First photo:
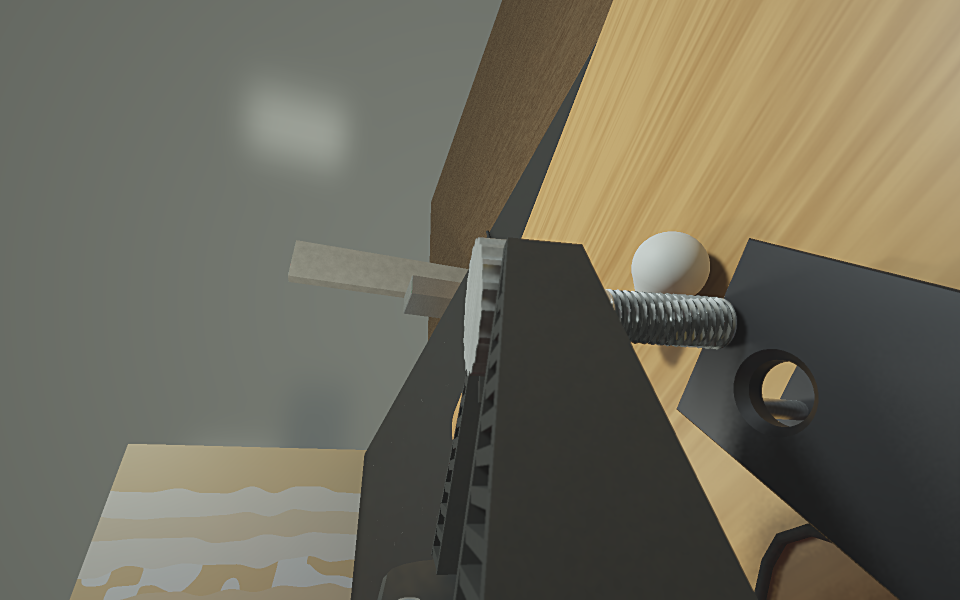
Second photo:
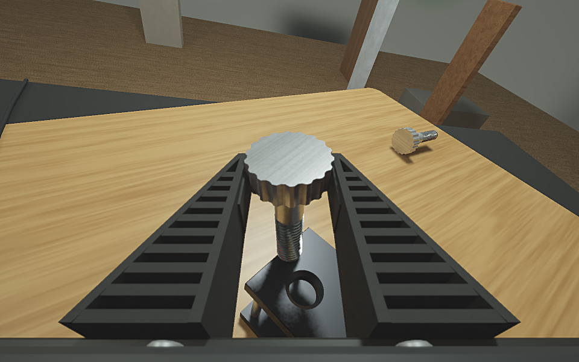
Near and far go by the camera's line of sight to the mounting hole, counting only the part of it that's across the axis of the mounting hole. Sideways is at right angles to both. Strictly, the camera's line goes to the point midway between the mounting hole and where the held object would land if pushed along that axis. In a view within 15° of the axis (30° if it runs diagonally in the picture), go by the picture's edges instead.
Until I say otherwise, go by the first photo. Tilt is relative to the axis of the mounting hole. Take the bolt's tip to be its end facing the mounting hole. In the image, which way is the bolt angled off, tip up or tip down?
Tip up
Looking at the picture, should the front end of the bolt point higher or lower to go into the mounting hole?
lower
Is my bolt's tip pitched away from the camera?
No.
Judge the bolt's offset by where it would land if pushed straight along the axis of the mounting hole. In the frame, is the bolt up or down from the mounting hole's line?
It's up from the line in the frame.
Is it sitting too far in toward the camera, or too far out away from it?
Too far out away from it
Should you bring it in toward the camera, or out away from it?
In toward the camera
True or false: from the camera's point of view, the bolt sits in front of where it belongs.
False
